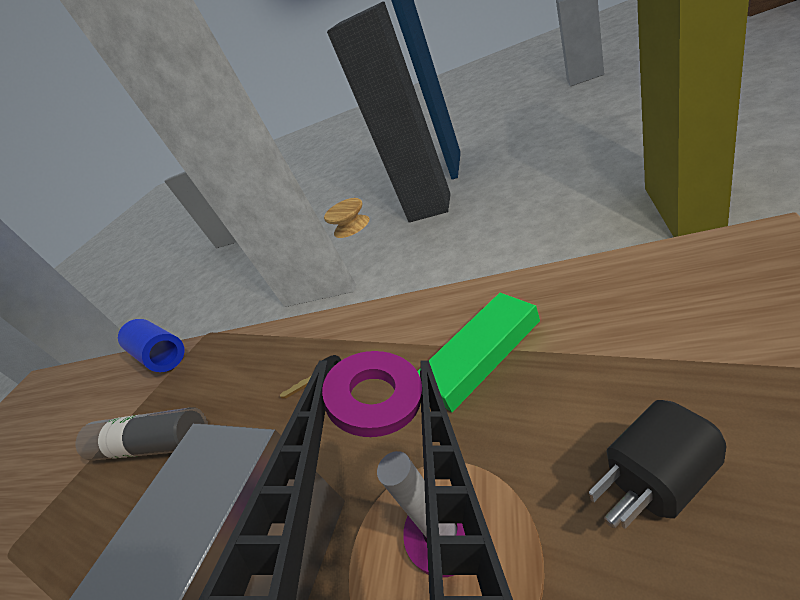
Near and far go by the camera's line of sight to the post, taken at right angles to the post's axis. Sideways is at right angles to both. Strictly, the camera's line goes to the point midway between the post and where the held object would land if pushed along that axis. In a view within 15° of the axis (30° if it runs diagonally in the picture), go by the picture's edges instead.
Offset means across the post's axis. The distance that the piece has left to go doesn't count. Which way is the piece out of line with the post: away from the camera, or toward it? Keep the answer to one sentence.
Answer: It is out of line away from the camera.
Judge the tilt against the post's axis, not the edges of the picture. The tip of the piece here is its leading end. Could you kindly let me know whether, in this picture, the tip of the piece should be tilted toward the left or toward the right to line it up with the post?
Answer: The tip should be tilted toward the right.
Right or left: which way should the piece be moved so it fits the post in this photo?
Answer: left
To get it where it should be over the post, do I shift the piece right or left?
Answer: left
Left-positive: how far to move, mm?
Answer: 8.6 mm
